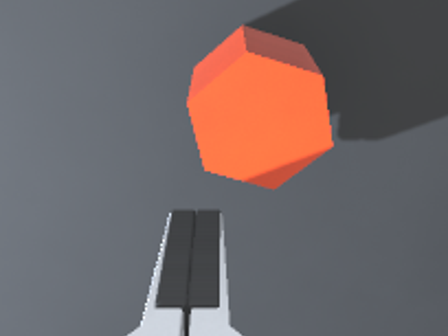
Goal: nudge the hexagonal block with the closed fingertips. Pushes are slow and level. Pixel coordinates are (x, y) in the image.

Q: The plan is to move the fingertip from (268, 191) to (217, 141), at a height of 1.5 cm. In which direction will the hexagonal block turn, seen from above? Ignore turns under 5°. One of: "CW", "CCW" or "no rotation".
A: CW
